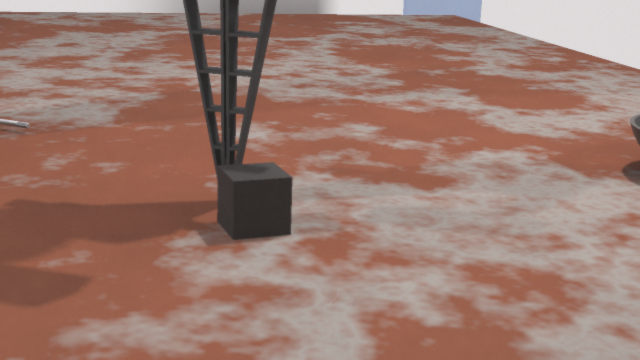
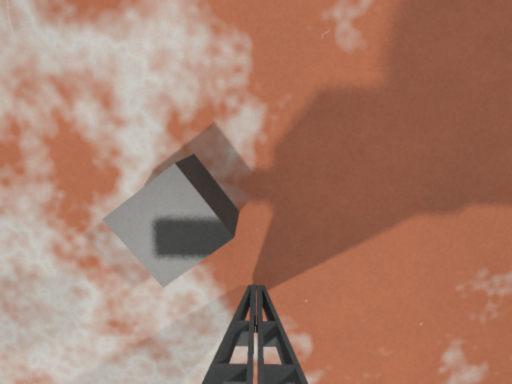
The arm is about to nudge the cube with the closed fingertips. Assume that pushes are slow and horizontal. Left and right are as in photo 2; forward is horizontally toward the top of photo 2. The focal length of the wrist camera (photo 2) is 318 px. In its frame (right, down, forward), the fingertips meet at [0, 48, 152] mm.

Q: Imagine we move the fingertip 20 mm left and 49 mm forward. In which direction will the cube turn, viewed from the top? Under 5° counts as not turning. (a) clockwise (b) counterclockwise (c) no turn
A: b

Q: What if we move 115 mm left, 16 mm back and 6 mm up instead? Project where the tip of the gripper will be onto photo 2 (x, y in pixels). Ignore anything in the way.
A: [11, 330]

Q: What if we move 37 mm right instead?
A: [334, 292]

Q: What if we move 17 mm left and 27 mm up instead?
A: [212, 327]

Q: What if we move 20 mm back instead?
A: [256, 328]

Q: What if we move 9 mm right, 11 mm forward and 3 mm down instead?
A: [276, 268]

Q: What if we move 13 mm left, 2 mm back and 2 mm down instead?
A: [230, 294]

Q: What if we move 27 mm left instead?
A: [200, 292]
